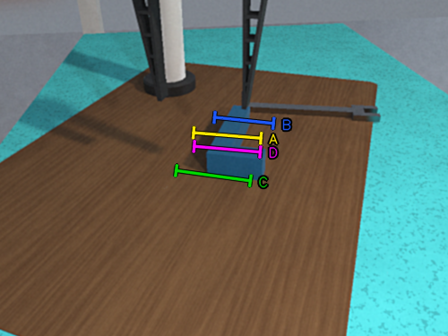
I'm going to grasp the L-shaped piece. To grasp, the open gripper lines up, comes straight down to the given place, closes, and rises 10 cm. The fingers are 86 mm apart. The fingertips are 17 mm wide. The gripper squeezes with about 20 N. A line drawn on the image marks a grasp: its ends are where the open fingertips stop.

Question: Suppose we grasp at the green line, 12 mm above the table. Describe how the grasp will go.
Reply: The fingers miss it, and close on air.
